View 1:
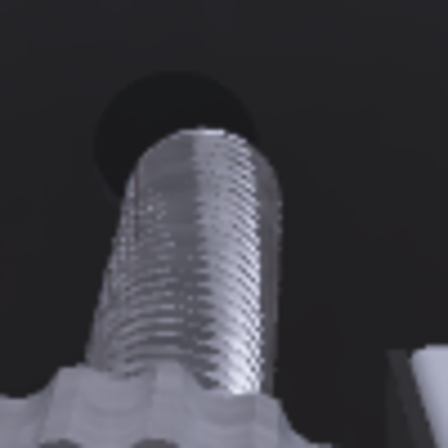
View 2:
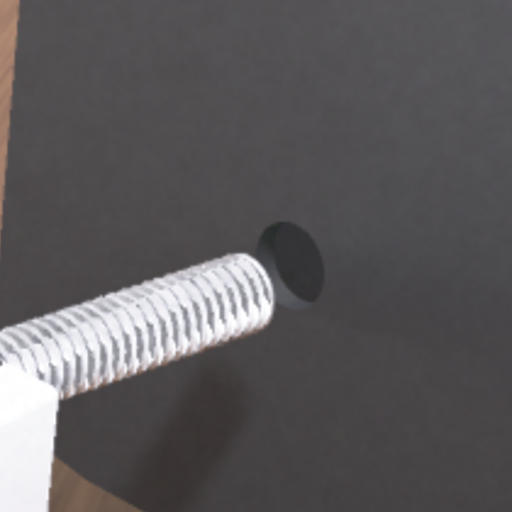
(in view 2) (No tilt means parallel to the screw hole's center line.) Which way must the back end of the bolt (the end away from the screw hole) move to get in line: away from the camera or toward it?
Toward it
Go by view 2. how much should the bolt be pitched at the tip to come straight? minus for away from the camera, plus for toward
-5.1°
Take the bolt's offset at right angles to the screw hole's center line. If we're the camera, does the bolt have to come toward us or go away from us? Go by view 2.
away from us
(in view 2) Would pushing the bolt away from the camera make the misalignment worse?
No
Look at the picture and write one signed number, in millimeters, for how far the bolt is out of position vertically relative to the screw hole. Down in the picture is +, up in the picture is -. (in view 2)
+1 mm
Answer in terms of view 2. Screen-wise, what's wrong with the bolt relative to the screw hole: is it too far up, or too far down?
It's too far down on the screen.
